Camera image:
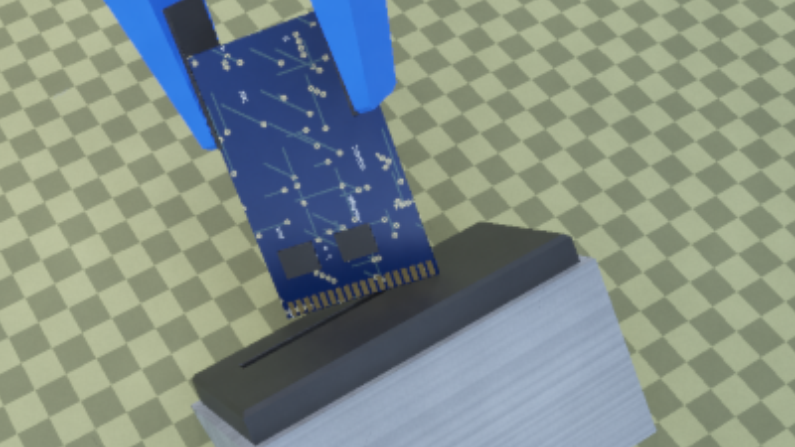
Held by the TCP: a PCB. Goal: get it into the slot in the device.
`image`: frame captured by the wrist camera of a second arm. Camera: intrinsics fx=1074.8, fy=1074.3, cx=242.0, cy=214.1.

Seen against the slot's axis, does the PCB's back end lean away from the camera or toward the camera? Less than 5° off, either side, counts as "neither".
neither
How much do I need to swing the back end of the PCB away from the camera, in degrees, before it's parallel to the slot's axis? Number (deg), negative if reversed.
3
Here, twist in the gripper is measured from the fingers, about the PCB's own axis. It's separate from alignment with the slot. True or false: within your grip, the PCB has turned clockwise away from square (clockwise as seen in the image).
False
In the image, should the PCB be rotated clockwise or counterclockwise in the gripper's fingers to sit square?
clockwise
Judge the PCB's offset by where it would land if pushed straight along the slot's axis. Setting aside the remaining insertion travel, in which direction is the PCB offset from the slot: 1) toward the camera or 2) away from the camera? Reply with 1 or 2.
2
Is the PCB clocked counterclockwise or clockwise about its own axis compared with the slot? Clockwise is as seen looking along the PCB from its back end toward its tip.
clockwise
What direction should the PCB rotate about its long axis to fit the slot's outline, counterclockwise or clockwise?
counterclockwise
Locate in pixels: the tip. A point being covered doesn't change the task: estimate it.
x=362, y=295
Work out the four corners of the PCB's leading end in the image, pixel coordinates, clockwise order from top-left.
x=288, y=316, x=439, y=271, x=439, y=274, x=287, y=319
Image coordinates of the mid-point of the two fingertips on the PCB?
x=299, y=121
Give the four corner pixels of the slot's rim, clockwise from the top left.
x=239, y=364, x=381, y=288, x=387, y=289, x=244, y=367
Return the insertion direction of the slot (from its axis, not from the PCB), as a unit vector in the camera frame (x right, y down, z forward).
[0.38, 0.90, 0.21]
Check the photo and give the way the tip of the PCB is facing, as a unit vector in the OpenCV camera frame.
[0.36, 0.90, 0.26]
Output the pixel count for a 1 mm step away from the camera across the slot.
1.4
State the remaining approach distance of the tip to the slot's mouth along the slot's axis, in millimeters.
0.8 mm
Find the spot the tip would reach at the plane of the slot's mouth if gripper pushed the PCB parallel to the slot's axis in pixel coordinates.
x=363, y=298
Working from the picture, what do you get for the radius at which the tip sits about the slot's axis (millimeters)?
14.0
